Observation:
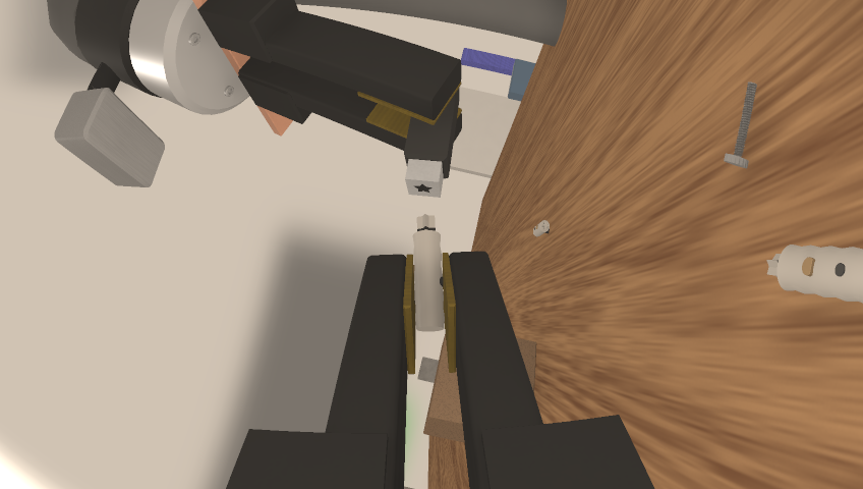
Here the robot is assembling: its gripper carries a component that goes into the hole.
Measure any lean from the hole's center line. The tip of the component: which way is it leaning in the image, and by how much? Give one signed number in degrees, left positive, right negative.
10°
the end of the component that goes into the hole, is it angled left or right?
left
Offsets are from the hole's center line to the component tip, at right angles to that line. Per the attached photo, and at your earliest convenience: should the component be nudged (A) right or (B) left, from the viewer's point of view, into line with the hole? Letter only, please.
B
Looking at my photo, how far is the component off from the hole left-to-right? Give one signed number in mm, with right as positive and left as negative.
+2.1 mm
